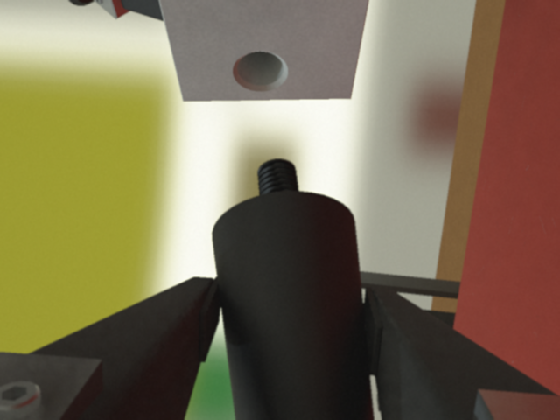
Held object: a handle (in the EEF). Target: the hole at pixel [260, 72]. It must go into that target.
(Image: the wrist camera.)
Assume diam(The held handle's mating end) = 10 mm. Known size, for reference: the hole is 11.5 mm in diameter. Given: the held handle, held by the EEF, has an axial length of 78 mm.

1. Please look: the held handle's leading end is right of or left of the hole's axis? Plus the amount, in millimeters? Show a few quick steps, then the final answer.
Tip at [276, 170], hole at [260, 72]
Gap along the axis ≈ 20.0 mm
Pushed straight in, it lands at [275, 108]
Its miss has a component of 14.6 px right
Scale that way ≈ 3.88 px/mm
Offset = 14.6 / 3.88 = 3.8 mm
Answer: Right, 3.8 mm

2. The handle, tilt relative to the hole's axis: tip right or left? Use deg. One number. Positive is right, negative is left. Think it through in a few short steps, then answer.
Tip at [276, 170]
50 mm back along its center line: [299, 369]
If it were straight, that would be at [280, 376]
The difference has a component of 18.0 px right
At about 5.06 px/mm, that's 18.0 / 5.06 = 3.6 mm
Its tail end leans asin(3.6 / 50) = 4° that way, so its tip points left
Answer: -4

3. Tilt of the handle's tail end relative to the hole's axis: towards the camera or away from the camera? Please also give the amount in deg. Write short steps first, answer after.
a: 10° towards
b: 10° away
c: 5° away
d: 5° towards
If it were straight, the handle would be seen about 56° from end-on
It's seen about 51° from end-on
Its tail end leans 56 - 51 = 5° towards the camera, so its tip points away from the camera
Answer: d

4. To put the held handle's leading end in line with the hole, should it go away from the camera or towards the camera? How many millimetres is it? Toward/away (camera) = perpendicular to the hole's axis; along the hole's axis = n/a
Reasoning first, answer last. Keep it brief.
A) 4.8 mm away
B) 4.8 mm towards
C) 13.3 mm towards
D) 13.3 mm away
Tip at [276, 170], hole at [260, 72]
Gap along the axis ≈ 20.0 mm
Pushed straight in, it lands at [275, 108]
Its miss has a component of 36.1 px away from the camera
Scale that way ≈ 2.71 px/mm
Offset = 36.1 / 2.71 = 13.3 mm
Answer: C

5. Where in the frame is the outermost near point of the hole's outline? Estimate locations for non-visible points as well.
[259, 54]

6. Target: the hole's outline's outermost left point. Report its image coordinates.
[237, 72]

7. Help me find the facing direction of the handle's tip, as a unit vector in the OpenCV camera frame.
[-0.08, -0.82, 0.57]

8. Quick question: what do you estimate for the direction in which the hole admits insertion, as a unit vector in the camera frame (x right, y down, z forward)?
[-0.01, -0.87, 0.49]

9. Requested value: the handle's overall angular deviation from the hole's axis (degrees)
7°
